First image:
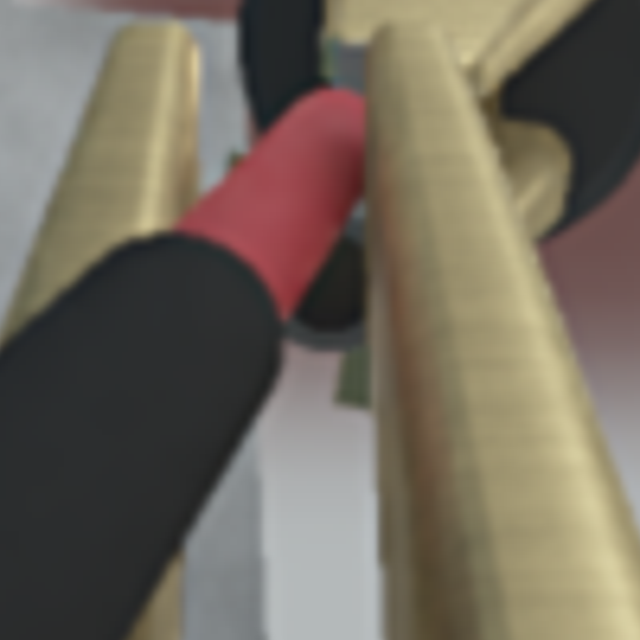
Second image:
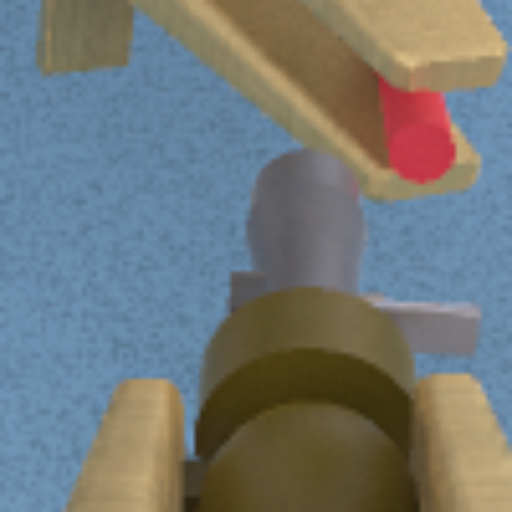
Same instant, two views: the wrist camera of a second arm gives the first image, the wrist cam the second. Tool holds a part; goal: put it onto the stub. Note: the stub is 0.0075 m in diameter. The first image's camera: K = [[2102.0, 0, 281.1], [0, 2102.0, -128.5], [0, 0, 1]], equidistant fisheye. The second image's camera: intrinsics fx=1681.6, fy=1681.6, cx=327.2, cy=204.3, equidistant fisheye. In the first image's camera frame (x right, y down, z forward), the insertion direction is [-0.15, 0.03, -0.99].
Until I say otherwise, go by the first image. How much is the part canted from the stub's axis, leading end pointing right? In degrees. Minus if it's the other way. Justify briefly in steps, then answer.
Leading end at [328, 282]
20 mm back along its center line: [348, 230]
If it were straight, that would be at [359, 230]
The difference has a component of 11.2 px left
At about 11.51 px/mm, that's 11.2 / 11.51 = 1.0 mm
Its rear end leans asin(1.0 / 20) = 3° that way, so its leading end points right
So: 3
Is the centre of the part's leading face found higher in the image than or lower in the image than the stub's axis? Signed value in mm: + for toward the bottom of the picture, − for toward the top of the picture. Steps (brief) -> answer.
Leading end at [328, 282], stub at [335, 141]
Gap along the axis ≈ 11.5 mm
Pushed straight on, it lands at [307, 318]
Its miss has a component of 178.1 px toward the bottom of the picture
Scale that way ≈ 13.7 px/mm
Offset = 178.1 / 13.7 = 13.0 mm
So: 13.0
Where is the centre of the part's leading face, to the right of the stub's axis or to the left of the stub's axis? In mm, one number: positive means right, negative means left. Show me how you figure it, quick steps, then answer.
Leading end at [328, 282], stub at [335, 141]
Gap along the axis ≈ 11.5 mm
Pushed straight on, it lands at [307, 318]
Its miss has a component of 26.9 px left
Scale that way ≈ 13.94 px/mm
Offset = 26.9 / 13.94 = 1.9 mm
So: -1.9
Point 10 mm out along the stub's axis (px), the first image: [352, 120]
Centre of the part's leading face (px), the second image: [305, 196]
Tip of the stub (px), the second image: [422, 152]
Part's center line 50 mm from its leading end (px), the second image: [309, 492]
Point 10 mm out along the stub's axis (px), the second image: [429, 190]
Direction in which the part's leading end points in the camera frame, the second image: [-0.02, -0.47, 0.88]
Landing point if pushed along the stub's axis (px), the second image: [304, 152]
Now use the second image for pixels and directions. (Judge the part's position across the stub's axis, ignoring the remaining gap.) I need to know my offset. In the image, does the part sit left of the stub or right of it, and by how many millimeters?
Left of it, 13.0 mm
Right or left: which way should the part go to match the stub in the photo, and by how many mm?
Right, 13.0 mm
